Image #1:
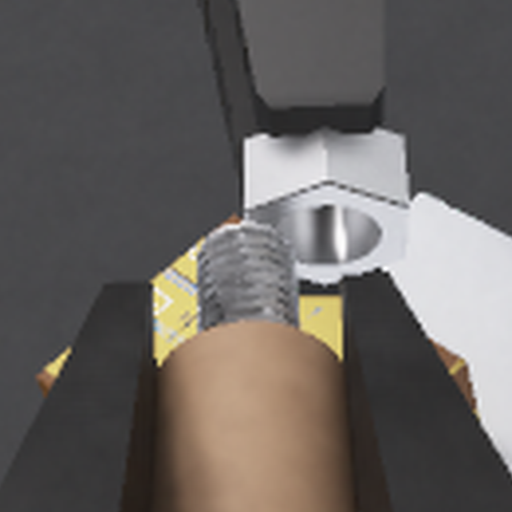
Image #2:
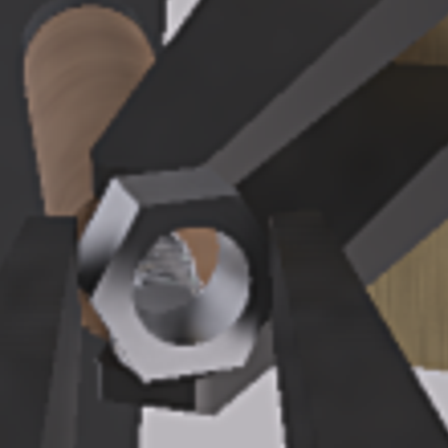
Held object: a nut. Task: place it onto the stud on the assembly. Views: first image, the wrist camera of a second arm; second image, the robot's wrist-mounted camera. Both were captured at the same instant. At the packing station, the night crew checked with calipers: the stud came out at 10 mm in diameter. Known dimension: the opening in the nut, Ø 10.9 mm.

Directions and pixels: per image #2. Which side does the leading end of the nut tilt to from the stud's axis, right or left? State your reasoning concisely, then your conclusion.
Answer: Leading end at [163, 254]
10 mm back along its center line: [196, 293]
If it were straight, that would be at [176, 296]
The difference has a component of 20.6 px right
At about 11.42 px/mm, that's 20.6 / 11.42 = 1.8 mm
Its tail end leans asin(1.8 / 10) = 10° that way, so its leading end points left
Answer: left
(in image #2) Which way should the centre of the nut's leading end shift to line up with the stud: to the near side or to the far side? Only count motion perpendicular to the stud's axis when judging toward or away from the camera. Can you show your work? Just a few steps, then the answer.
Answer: Image #2: leading end at [163, 254], stud at [161, 328]
Image #1: leading end at [326, 236], stud at [245, 255]
Let g be the gap along the axis, d the offset away from image #2's camera, and s the offset to the right in image #2
s ≈ 2.2 mm
In image #2 it looks -6.3 mm out along the axis: 0.41 g + 0.91 d - 0.01 s = -6.3
In image #1 it looks 1.6 mm out along the axis: 0.73 g + 0.17 d + 0.66 s = 1.6
Solving: g = 2.0 mm, d = -7.8 mm
Answer: far side
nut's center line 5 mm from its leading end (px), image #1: [324, 194]
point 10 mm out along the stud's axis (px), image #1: [243, 183]
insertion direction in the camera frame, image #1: [0.03, 0.60, -0.80]
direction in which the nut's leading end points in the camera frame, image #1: [0.02, 0.74, -0.67]
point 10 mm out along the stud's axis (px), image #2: [173, 374]
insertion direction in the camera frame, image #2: [-0.10, -0.15, 0.98]
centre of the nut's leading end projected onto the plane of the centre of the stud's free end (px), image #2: [160, 246]
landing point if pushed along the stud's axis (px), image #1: [328, 251]
